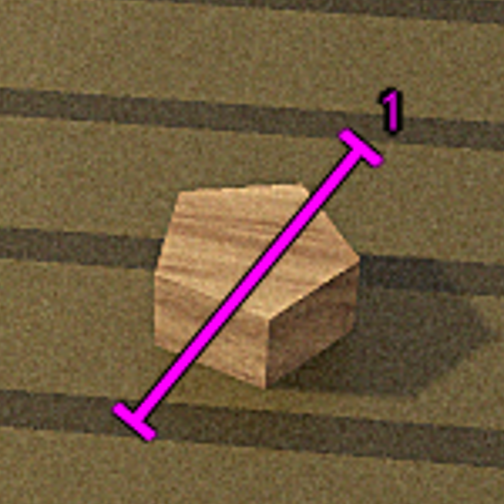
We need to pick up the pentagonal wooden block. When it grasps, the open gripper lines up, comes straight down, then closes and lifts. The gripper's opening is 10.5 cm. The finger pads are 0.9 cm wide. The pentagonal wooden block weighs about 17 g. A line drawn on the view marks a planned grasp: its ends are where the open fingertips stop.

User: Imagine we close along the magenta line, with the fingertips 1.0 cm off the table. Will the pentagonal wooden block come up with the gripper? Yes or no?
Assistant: Yes
